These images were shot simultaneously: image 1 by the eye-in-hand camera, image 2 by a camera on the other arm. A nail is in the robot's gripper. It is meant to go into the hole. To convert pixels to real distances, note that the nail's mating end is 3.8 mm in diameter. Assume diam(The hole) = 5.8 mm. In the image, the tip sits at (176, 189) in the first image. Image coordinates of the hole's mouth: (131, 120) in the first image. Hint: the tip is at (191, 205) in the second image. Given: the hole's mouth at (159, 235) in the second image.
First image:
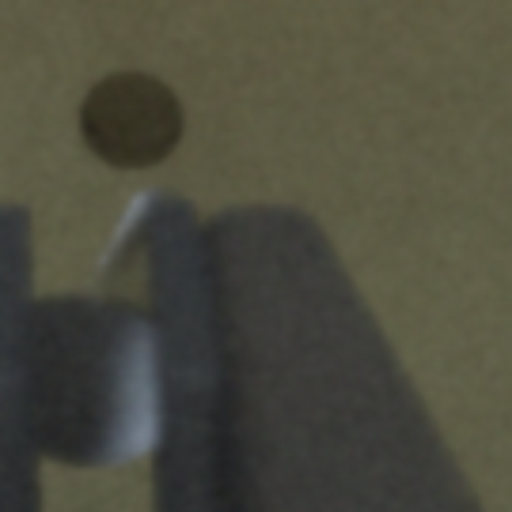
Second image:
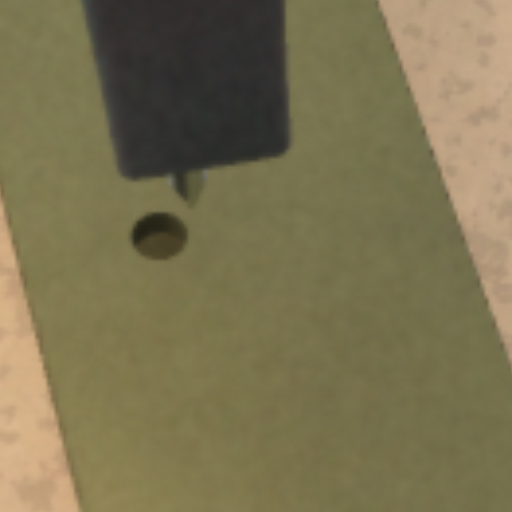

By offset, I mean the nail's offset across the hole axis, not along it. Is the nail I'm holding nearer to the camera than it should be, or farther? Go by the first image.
It's farther than it should be.
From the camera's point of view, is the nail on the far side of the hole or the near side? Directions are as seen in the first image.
The far side
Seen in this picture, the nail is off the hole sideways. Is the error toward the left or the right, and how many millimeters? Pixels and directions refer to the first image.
Toward the right, 3.2 mm
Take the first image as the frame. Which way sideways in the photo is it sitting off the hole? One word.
right
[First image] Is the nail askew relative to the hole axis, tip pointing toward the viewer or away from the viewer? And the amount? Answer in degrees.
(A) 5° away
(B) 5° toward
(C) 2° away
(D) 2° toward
C
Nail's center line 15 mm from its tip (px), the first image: (133, 279)
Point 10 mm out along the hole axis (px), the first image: (117, 183)
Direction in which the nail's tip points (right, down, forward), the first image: [0.19, -0.36, 0.92]
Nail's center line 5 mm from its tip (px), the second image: (188, 181)
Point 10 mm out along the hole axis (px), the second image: (154, 178)
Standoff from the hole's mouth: 0.9 mm
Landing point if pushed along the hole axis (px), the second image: (192, 210)
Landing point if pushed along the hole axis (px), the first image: (177, 183)
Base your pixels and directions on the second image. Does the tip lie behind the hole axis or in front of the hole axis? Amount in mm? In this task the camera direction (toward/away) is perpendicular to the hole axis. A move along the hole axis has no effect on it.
Behind, 2.8 mm
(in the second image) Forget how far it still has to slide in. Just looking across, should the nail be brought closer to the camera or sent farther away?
closer
